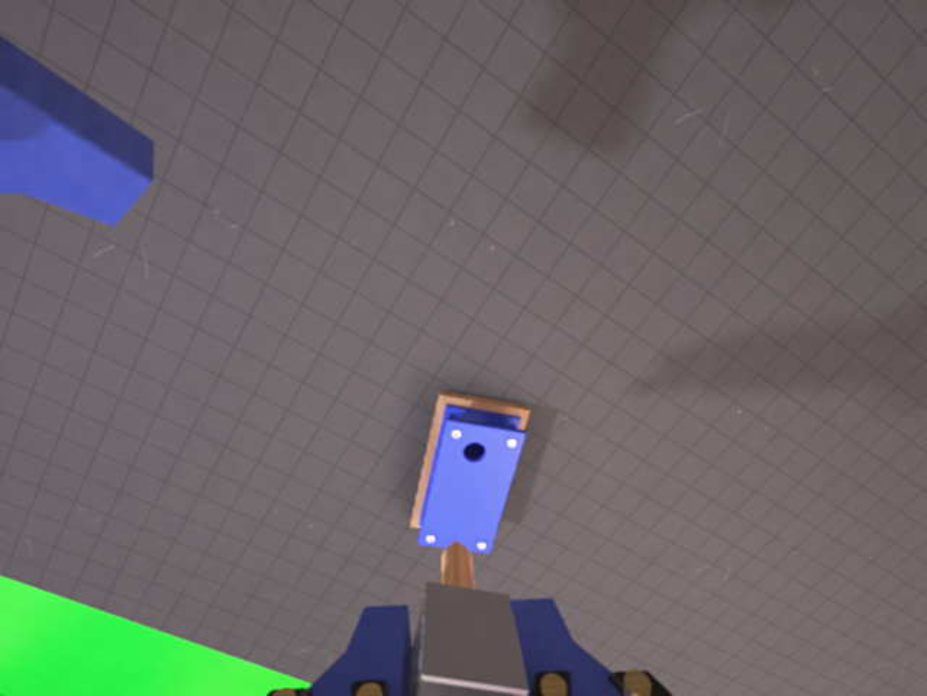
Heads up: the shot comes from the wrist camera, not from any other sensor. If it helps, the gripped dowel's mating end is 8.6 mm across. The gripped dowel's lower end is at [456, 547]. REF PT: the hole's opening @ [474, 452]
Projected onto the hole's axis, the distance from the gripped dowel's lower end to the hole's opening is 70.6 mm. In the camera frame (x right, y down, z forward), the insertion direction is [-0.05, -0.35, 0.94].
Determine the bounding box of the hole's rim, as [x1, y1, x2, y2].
[462, 442, 485, 462]
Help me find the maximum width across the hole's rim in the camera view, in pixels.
23
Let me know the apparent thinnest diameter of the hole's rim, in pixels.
20
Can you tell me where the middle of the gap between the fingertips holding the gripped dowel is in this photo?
[459, 627]
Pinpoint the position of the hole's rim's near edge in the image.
[473, 442]
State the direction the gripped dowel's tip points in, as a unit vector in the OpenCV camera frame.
[-0.04, -0.15, 0.99]
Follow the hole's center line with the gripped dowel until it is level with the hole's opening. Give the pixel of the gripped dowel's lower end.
[450, 425]
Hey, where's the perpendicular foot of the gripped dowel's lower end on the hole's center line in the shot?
[491, 581]
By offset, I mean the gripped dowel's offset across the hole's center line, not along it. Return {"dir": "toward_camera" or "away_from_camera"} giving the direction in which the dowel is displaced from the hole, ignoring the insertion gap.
{"dir": "toward_camera"}
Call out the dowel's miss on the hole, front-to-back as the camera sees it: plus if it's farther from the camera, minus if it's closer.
-15 mm
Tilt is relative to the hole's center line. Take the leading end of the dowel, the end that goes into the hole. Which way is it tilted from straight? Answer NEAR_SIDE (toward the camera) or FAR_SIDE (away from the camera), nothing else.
FAR_SIDE
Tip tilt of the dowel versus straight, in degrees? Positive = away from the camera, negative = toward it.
+11.9°
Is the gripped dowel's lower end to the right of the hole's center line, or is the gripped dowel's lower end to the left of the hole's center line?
Left
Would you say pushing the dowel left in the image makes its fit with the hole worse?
Yes
